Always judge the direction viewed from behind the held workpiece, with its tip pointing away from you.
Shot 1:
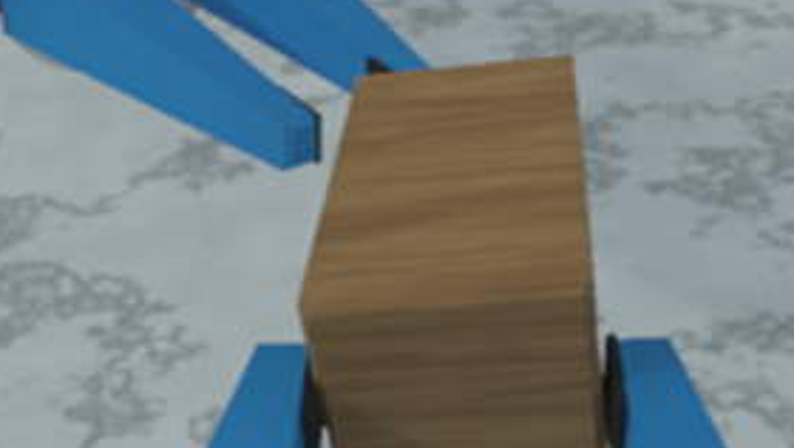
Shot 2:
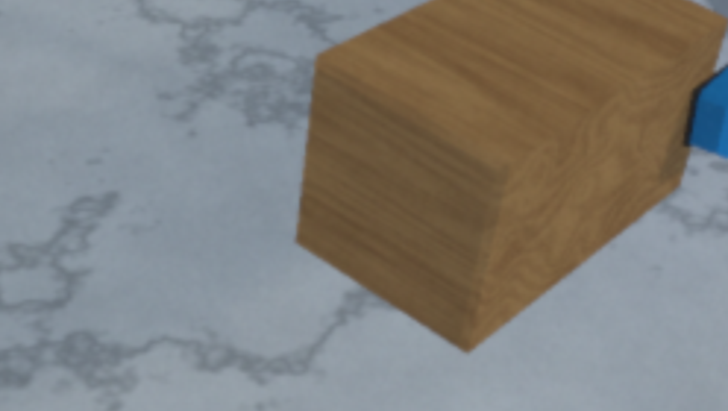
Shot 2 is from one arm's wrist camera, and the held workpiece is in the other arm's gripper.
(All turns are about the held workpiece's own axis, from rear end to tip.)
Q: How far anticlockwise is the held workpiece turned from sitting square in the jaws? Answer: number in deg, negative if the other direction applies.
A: 7
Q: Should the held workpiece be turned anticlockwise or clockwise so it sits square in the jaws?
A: Clockwise
